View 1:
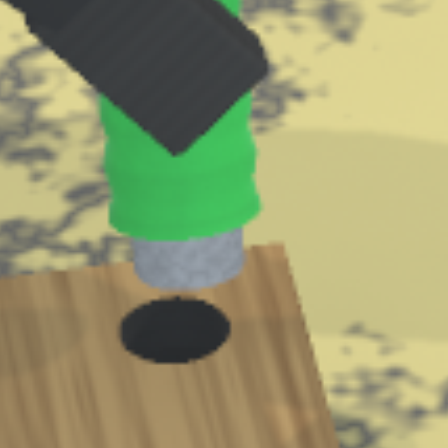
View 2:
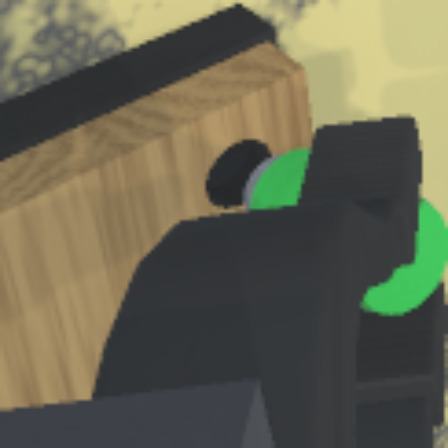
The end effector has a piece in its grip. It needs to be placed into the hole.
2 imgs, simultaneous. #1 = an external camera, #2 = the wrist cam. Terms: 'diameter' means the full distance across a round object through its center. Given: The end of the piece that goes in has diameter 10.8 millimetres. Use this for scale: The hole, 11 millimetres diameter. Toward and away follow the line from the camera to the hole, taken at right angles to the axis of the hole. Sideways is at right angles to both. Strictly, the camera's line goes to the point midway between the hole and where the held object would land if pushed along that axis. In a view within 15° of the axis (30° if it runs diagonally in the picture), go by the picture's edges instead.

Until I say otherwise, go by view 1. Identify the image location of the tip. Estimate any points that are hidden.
(190, 270)

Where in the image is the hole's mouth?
(174, 330)

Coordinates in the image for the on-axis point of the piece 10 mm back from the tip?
(181, 174)

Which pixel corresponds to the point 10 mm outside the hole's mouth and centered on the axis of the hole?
(170, 247)

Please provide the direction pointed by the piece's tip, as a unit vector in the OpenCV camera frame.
[0.05, 0.95, 0.31]

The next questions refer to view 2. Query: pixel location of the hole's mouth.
(239, 173)

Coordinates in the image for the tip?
(276, 190)

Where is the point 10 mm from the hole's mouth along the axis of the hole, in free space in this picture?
(277, 206)

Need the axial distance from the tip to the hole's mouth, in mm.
7 mm

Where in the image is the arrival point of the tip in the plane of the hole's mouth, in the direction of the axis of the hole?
(250, 168)

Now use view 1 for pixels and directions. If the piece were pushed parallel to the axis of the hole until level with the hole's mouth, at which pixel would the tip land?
(193, 327)

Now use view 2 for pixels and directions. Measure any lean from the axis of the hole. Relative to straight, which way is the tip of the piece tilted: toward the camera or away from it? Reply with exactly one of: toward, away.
away

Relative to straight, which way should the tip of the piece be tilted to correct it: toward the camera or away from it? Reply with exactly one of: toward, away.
toward

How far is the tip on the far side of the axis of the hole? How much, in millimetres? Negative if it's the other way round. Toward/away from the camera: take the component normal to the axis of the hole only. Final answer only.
+1

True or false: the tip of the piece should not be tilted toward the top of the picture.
False

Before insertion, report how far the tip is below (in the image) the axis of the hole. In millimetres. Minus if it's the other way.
-2

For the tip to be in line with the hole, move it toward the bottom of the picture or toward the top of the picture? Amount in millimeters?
Down, 2 mm
